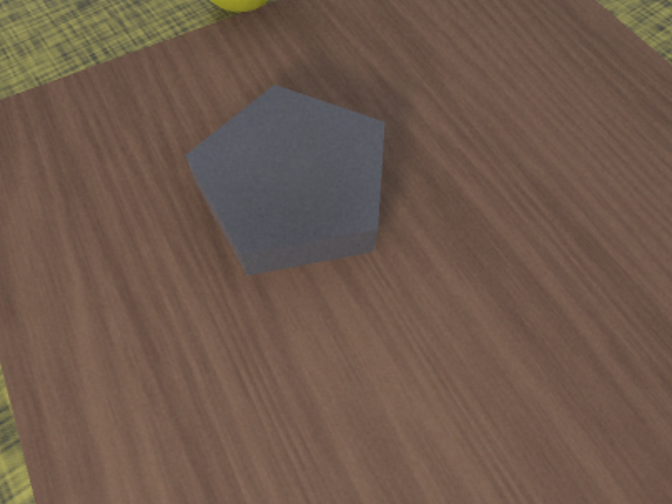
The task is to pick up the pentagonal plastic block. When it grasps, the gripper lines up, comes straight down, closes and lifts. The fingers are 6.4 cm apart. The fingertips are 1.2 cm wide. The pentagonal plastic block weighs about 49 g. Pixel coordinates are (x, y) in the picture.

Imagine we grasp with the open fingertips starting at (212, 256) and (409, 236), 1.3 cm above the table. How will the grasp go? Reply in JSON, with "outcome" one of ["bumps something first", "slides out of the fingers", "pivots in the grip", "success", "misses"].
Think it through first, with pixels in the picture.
Way in: clear.
The fingers overlap it by 0.4 cm from their tips.
Width at the pads: 4.7 cm
Once gripped, the pads press on it about 20° from head-on.
Weight: about 49 g
Center of mass: (293, 178), 2.8 cm horizontally from the middle of where it's gripped
The pads can hold that.
Answer: {"outcome": "success"}
